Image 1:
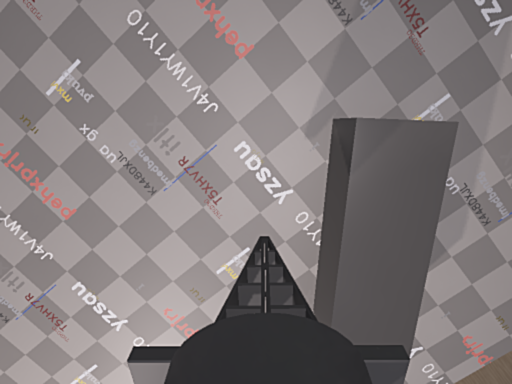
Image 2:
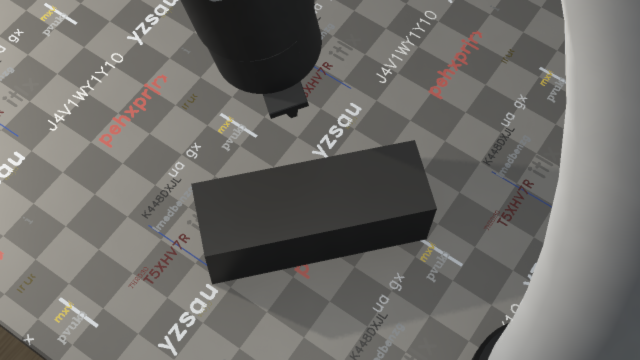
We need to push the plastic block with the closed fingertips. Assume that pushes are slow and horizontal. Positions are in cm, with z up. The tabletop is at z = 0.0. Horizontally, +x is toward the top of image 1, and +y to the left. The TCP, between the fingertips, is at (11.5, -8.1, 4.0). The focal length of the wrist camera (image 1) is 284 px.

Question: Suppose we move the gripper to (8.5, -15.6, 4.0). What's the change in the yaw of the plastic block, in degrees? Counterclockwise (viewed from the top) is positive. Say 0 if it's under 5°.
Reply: 28
